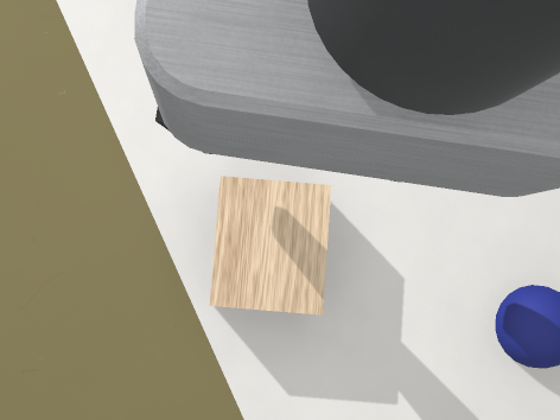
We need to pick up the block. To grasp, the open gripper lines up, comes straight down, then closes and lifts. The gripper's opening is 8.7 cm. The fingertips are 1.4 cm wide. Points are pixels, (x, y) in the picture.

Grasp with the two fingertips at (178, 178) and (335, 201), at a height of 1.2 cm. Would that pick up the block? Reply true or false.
true
